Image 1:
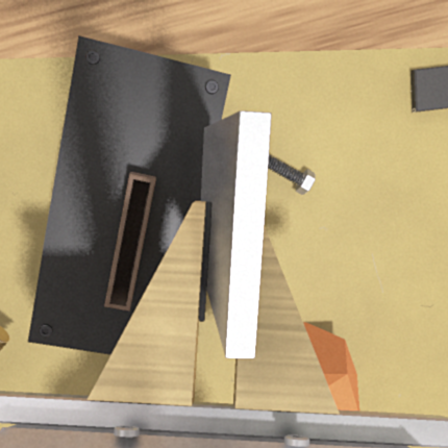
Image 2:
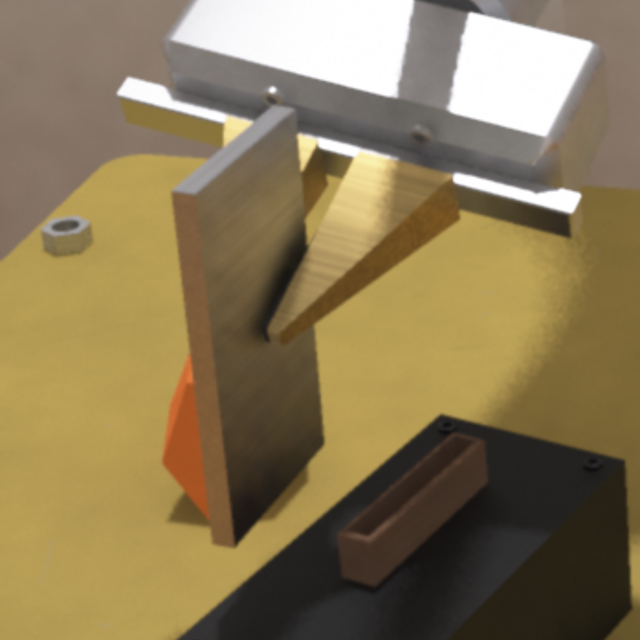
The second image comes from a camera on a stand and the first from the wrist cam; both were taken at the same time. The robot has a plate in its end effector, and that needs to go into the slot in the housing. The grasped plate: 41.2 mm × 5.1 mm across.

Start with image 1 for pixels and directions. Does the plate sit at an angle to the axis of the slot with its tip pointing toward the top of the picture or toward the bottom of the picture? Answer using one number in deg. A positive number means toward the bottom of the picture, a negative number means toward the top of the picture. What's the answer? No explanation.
0.4
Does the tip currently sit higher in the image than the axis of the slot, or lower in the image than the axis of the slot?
higher
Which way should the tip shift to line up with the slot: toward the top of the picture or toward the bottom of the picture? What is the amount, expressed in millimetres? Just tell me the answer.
15.9 mm down
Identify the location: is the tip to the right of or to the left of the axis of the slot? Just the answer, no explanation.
right
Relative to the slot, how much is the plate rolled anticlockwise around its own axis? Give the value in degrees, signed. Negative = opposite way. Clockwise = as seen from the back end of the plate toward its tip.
9.5
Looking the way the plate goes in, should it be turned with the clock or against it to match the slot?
With it
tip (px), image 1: (209, 195)
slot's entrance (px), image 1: (129, 244)
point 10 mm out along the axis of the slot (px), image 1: (128, 250)
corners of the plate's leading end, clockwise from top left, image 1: (204, 127), (220, 128), (213, 259), (198, 258)
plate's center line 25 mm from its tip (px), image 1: (216, 203)
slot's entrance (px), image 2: (413, 484)
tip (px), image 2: (270, 493)
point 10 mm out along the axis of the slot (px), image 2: (409, 444)
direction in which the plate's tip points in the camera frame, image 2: [-0.04, 0.88, 0.47]
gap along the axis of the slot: 4.5 mm
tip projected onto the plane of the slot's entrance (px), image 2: (272, 511)
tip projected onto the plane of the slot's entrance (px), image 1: (207, 193)
